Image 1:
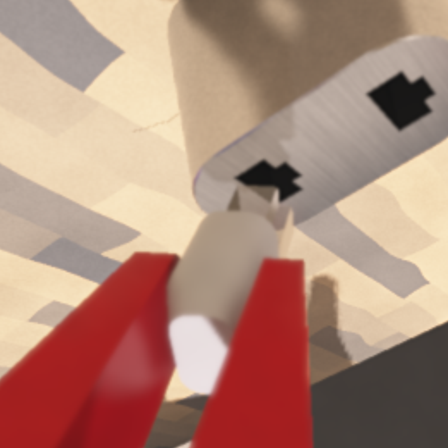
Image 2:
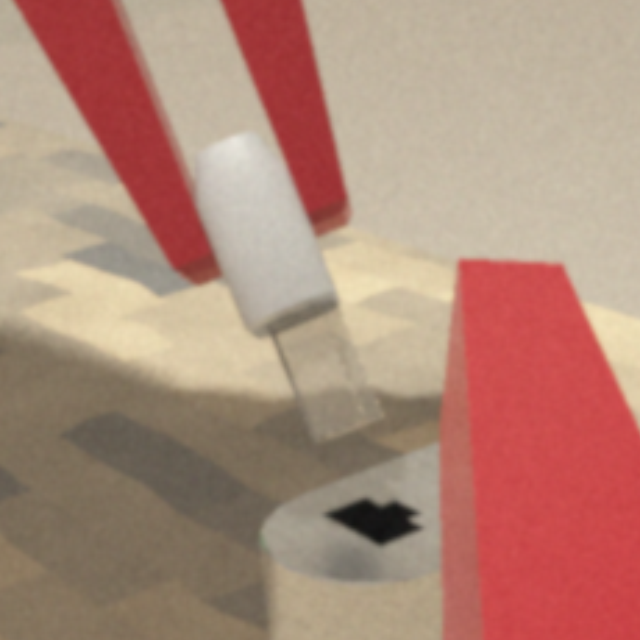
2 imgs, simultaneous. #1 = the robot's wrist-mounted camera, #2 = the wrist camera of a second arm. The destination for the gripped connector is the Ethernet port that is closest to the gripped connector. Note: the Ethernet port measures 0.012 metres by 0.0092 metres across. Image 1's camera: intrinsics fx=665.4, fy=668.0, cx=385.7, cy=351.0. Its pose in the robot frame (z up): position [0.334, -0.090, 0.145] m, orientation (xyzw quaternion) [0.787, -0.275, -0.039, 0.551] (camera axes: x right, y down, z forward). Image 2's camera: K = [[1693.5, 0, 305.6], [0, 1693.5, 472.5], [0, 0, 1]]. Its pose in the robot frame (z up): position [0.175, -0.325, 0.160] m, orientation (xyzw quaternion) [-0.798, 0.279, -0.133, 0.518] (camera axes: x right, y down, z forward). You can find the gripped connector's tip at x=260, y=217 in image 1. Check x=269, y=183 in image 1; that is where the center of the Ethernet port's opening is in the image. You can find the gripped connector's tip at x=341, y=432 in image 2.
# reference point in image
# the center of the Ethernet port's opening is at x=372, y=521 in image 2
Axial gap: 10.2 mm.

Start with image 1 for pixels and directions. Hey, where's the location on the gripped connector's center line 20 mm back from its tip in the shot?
x=235, y=282

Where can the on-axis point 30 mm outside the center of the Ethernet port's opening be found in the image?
x=301, y=327

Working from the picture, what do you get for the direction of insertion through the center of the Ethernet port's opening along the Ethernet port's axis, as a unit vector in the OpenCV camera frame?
[-0.24, -0.89, 0.39]

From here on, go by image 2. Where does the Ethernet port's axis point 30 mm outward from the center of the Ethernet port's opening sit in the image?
x=357, y=289

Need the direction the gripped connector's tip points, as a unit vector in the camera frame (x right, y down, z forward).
[0.37, 0.93, -0.03]

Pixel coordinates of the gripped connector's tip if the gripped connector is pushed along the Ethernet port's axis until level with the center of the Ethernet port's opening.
x=347, y=507

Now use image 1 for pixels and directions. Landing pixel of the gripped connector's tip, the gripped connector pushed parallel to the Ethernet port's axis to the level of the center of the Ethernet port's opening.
x=251, y=170

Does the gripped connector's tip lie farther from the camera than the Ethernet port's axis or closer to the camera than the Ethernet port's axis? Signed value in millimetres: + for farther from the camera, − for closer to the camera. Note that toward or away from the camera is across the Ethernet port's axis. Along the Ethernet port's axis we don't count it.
-4.4

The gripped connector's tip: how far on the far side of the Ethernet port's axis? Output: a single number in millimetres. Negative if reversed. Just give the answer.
-4.4

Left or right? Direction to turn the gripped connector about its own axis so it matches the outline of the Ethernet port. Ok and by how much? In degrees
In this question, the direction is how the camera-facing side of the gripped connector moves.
34 degrees left

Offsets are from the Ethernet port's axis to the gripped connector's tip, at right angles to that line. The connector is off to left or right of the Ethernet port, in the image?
Left

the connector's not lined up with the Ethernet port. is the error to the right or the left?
to the left

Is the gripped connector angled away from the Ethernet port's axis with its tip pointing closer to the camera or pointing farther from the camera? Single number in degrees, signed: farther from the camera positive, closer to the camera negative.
28

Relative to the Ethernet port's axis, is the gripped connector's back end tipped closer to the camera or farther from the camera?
closer

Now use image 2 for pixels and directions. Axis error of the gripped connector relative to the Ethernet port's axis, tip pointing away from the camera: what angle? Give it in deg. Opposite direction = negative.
-26

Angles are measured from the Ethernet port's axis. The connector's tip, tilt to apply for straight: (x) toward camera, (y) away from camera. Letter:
y
